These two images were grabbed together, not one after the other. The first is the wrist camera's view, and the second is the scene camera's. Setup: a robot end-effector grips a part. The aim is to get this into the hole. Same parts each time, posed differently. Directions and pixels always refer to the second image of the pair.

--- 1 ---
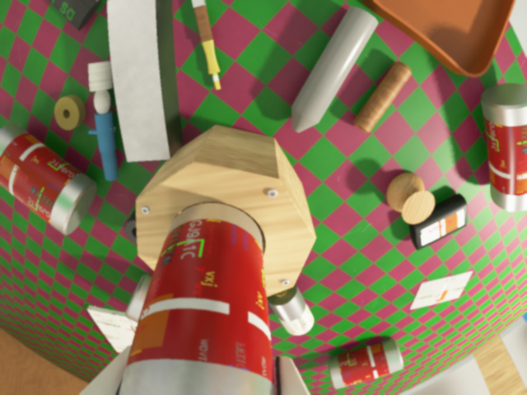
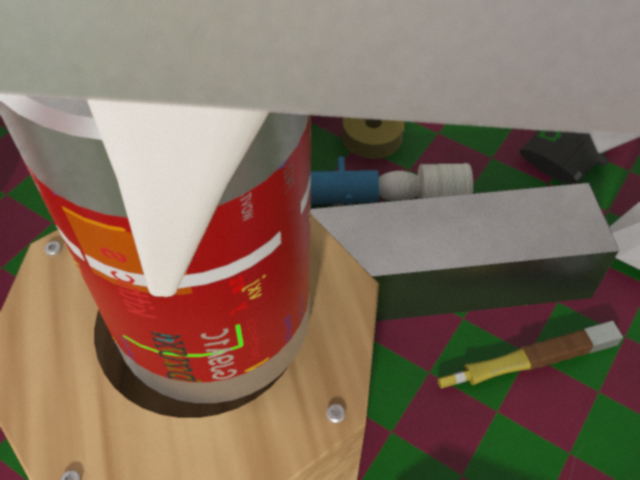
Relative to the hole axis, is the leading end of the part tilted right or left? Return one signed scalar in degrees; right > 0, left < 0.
1
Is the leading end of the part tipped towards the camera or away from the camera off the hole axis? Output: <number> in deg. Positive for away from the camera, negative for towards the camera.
3
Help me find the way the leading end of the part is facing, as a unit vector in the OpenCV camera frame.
[-0.01, 0.54, 0.84]

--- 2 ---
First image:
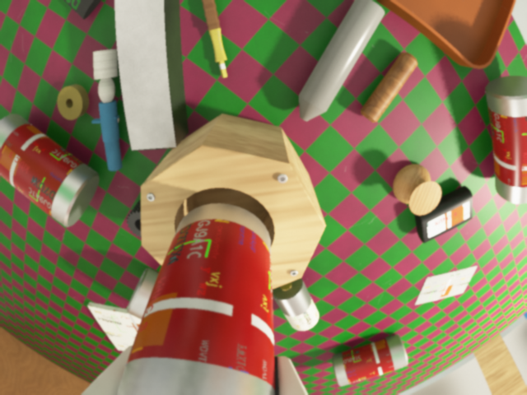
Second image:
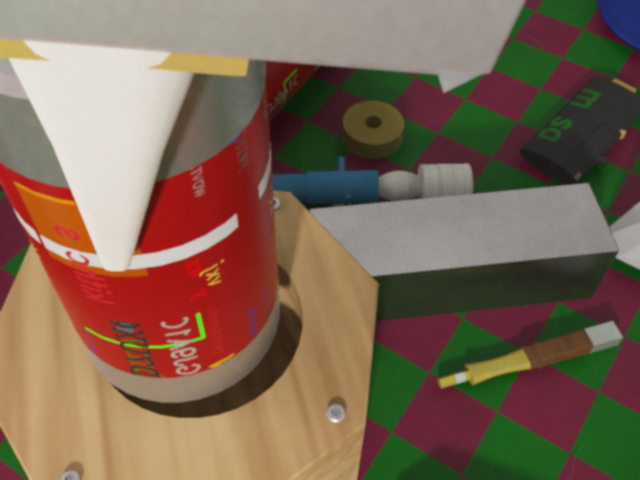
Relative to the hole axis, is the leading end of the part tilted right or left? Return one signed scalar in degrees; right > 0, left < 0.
0
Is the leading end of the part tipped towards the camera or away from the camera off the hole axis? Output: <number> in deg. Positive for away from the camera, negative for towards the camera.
0
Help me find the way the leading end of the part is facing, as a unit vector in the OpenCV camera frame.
[-0.01, 0.59, 0.81]

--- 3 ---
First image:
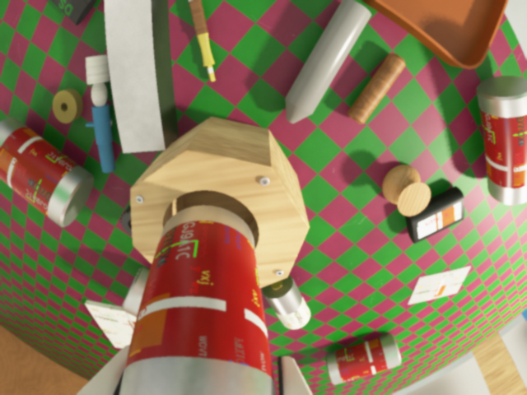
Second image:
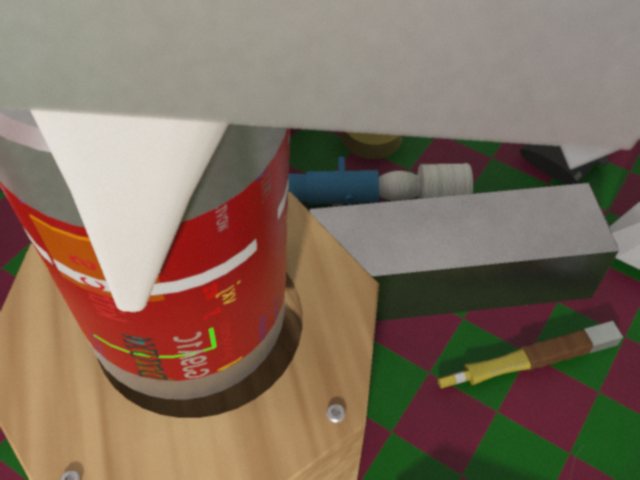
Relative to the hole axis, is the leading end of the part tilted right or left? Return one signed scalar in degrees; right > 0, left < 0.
0
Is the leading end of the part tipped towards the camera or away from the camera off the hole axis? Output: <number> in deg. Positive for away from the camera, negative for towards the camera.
6
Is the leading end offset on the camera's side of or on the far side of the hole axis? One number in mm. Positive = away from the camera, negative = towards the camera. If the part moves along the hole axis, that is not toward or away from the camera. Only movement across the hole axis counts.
1.2
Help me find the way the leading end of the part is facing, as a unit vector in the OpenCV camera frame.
[-0.05, 0.50, 0.86]

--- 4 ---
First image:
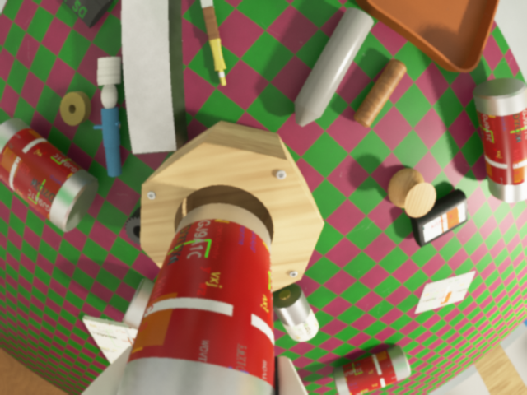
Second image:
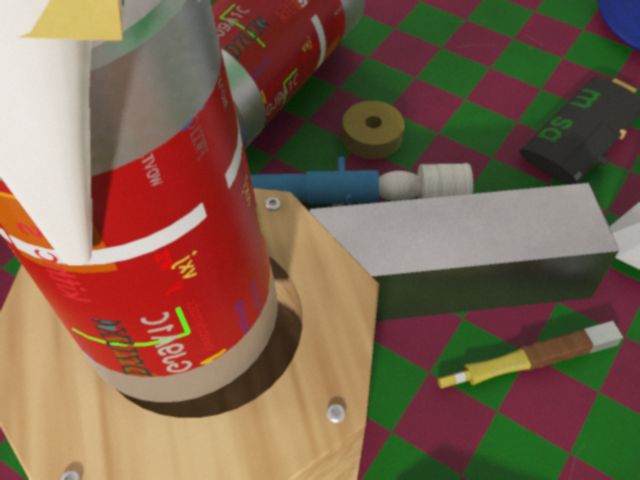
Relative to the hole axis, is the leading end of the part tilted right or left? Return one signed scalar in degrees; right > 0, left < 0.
5
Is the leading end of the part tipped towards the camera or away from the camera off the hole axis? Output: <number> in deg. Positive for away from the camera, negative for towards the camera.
-2
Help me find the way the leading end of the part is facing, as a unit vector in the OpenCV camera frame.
[0.08, 0.60, 0.80]

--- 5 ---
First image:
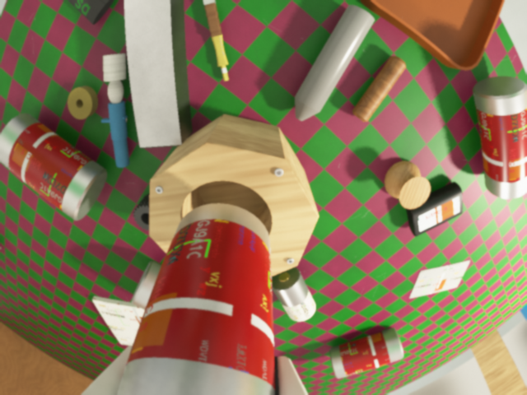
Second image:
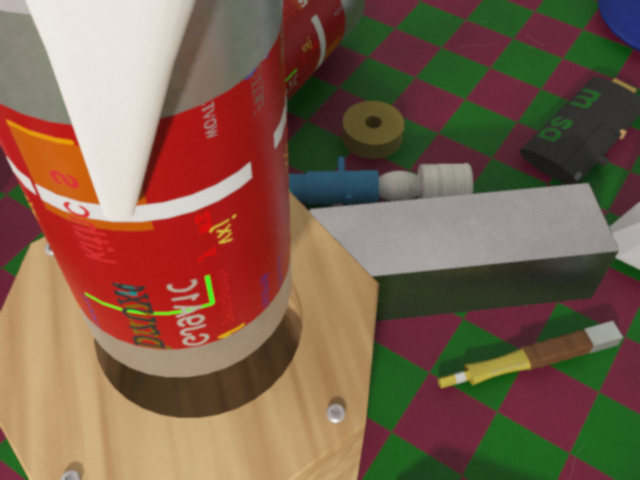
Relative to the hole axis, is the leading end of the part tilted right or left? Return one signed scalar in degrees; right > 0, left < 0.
0
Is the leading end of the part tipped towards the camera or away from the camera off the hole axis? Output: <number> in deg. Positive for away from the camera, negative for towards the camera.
0
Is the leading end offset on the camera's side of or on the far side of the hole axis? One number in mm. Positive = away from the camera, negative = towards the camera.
-0.4
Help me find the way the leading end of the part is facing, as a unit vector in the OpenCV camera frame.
[-0.01, 0.59, 0.81]
